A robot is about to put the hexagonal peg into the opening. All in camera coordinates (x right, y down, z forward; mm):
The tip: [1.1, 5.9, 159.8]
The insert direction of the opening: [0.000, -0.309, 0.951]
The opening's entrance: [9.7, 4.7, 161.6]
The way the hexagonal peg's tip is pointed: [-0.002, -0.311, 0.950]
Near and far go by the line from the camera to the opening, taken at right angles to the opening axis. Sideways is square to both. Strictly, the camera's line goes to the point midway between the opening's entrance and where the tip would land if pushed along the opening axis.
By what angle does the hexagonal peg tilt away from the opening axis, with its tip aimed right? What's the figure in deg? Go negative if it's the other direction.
0

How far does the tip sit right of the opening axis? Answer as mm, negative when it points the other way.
-8.7

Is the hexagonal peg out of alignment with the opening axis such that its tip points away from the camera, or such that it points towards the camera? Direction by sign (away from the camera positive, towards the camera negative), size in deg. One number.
0
